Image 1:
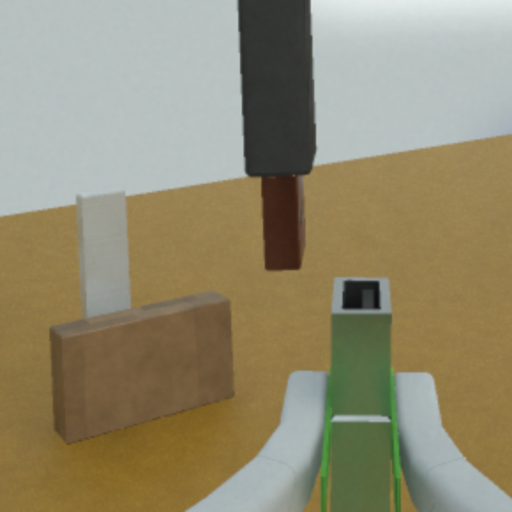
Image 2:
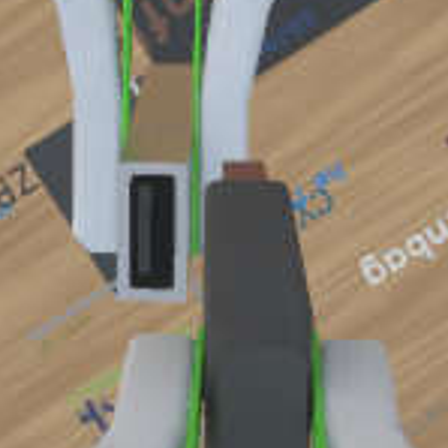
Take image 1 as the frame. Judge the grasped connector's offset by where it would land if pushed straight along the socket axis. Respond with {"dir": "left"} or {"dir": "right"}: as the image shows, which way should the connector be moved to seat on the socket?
{"dir": "right"}
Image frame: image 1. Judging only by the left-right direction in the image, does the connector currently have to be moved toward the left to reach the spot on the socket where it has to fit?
No
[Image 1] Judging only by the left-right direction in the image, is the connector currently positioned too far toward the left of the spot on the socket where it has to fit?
Yes
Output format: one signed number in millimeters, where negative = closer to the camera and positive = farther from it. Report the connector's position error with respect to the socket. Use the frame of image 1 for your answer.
-3
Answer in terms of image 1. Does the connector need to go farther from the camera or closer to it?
Farther from the camera, by 3 mm.
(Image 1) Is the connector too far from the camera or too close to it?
Too close to the camera, by 3 mm.
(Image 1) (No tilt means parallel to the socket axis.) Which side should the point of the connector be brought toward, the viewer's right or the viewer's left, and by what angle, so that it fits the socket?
The viewer's left, 2°
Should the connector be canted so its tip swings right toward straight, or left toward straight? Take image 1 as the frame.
Left
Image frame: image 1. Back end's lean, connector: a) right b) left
b
